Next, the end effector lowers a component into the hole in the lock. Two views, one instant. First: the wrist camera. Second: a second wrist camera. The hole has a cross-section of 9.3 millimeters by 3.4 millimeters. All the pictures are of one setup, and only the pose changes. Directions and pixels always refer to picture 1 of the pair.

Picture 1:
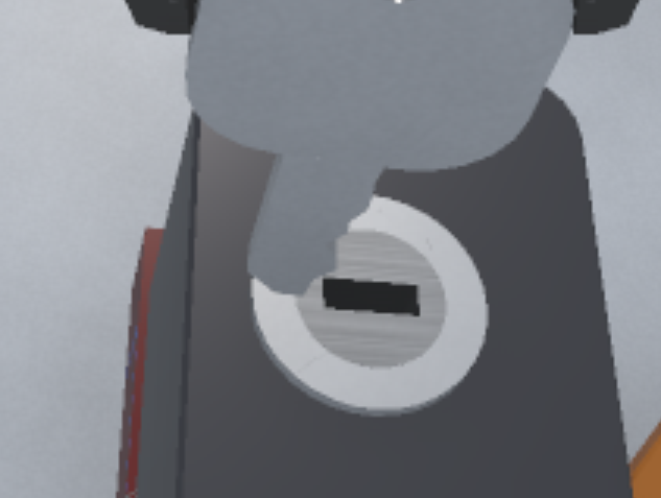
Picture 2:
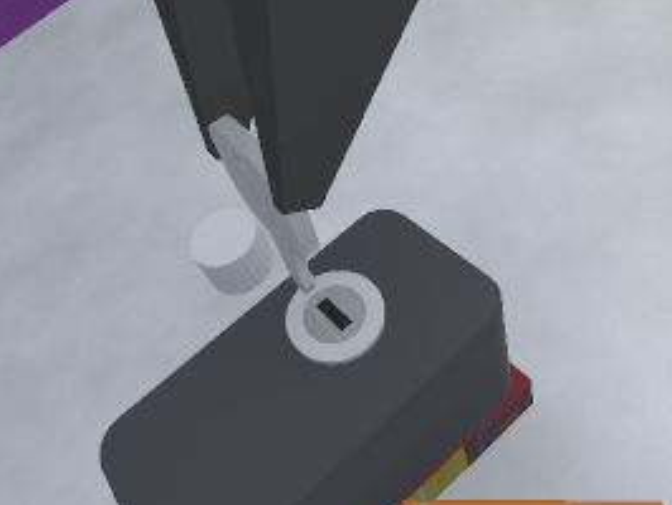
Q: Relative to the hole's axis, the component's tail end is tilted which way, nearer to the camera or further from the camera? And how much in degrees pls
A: further, 2°

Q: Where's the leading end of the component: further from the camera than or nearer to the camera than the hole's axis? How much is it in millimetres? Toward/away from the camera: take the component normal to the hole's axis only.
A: nearer, 3.4 mm

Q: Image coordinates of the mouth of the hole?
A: [371, 296]

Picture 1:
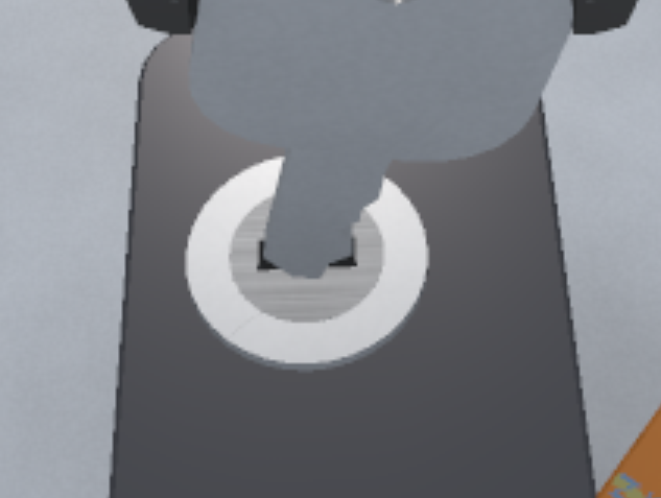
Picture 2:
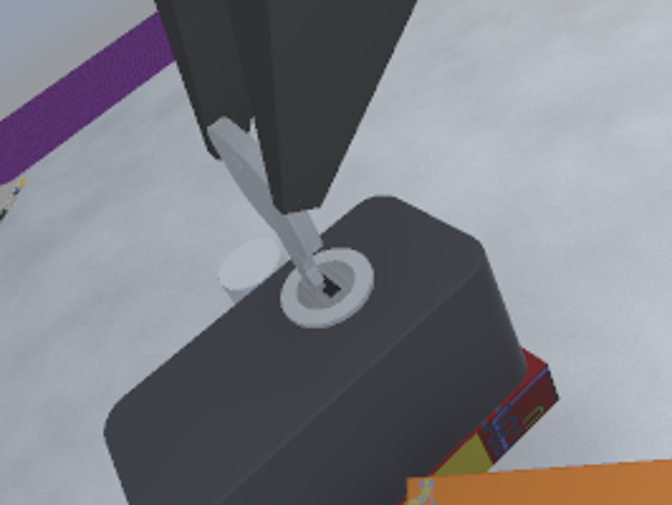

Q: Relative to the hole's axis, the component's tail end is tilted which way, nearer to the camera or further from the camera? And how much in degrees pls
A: nearer, 2°

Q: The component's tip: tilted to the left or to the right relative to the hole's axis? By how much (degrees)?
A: left, 11°

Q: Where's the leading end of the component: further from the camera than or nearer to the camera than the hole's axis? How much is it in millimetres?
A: nearer, 1.8 mm

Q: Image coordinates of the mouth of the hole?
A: [306, 253]

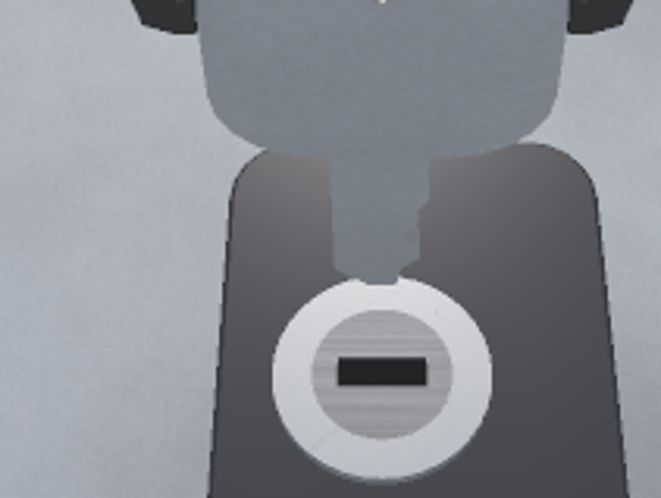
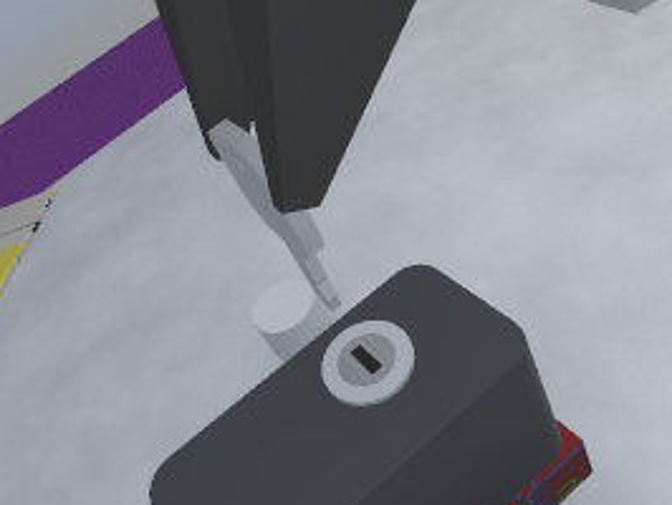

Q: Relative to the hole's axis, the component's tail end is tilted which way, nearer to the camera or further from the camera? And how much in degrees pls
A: 0°

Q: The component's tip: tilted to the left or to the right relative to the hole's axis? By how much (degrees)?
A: 0°

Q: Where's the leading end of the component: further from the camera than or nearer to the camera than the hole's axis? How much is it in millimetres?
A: 0.0 mm

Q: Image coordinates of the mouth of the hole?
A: [382, 372]

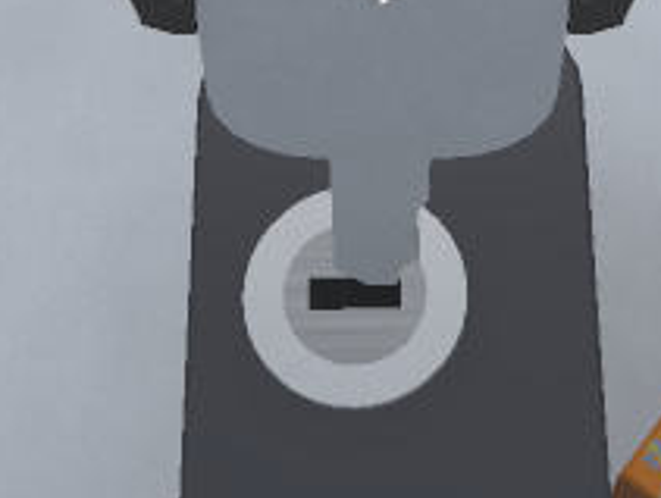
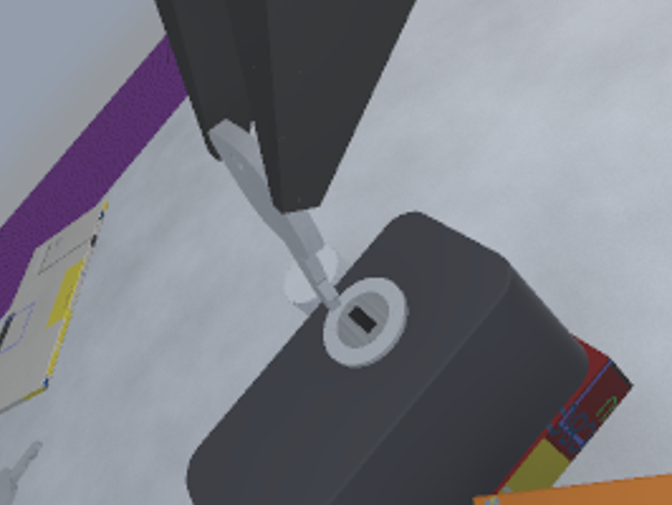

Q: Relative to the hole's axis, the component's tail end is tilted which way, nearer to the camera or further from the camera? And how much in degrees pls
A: further, 13°

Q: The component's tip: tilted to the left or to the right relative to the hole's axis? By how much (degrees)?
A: left, 7°

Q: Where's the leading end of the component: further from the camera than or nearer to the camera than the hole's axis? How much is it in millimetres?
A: nearer, 2.5 mm

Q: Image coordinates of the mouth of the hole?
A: [354, 292]
